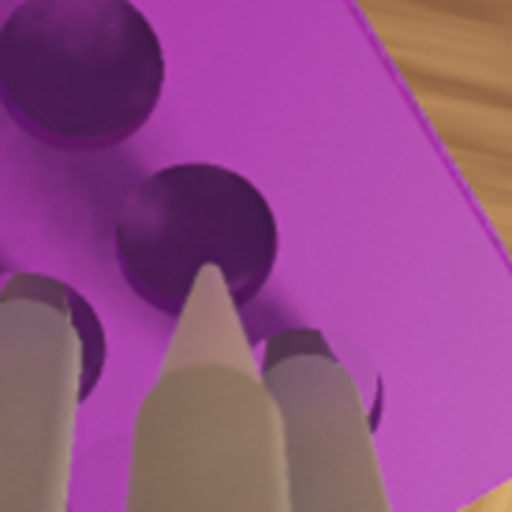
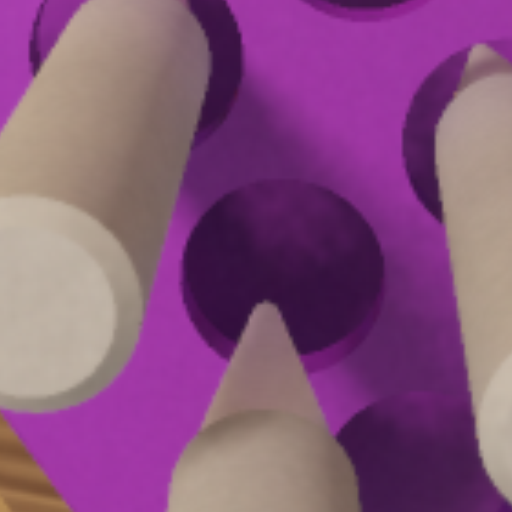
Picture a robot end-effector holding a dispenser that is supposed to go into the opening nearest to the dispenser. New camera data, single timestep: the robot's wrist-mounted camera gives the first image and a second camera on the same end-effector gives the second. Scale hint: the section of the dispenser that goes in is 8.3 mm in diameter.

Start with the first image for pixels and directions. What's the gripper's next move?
It's lined up and straight, so slide it straight in.
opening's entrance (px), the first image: (196, 241)
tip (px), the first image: (209, 274)
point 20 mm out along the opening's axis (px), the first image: (201, 325)
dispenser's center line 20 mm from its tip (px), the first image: (208, 367)
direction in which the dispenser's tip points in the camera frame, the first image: [-0.06, -0.36, 0.93]
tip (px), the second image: (266, 315)
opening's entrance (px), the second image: (283, 279)
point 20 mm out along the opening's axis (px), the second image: (274, 375)
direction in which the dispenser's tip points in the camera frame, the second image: [-0.06, -0.36, 0.93]
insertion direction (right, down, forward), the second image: [-0.04, -0.36, 0.93]
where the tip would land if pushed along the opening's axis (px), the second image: (270, 278)
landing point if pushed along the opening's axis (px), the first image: (207, 242)
